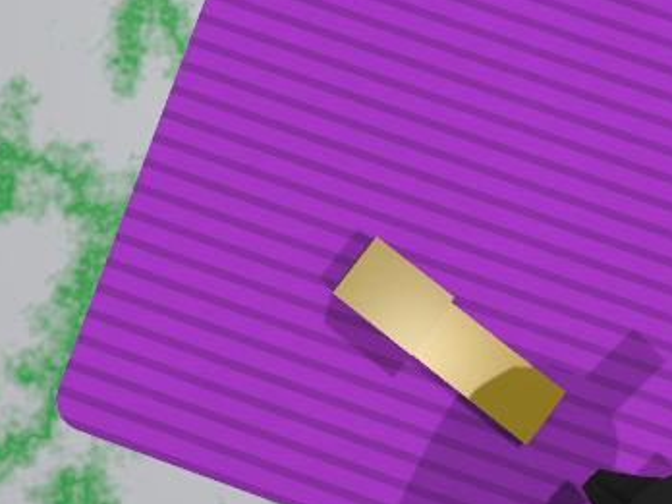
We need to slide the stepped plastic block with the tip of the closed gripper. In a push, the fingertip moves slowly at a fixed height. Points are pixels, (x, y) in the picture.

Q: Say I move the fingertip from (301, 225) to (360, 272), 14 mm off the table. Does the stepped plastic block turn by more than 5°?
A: No
